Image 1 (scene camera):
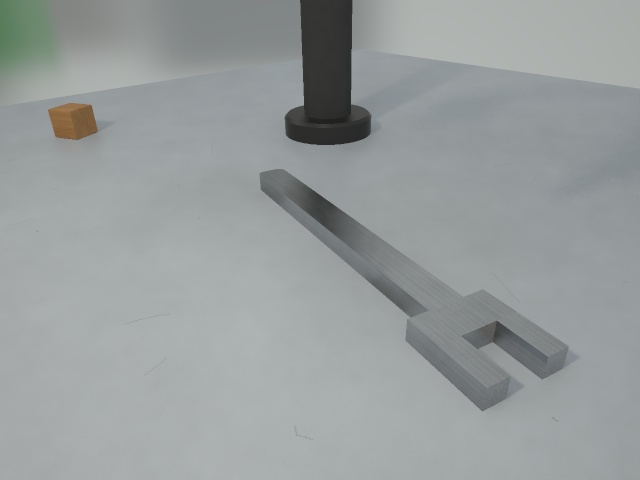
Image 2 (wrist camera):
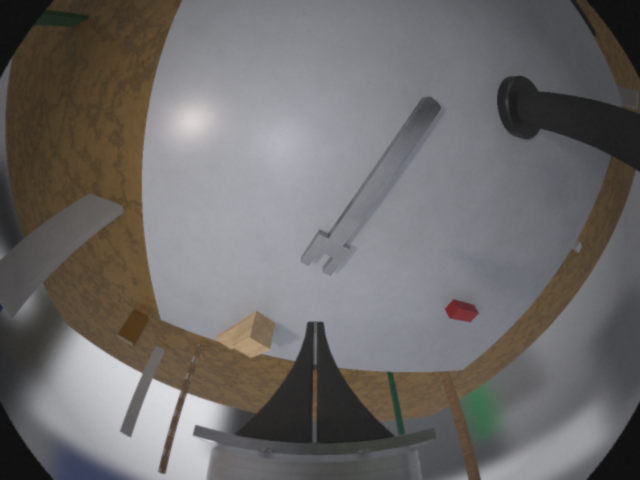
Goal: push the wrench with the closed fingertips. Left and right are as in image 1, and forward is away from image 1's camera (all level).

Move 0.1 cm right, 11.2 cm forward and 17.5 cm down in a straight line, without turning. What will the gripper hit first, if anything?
The wrench
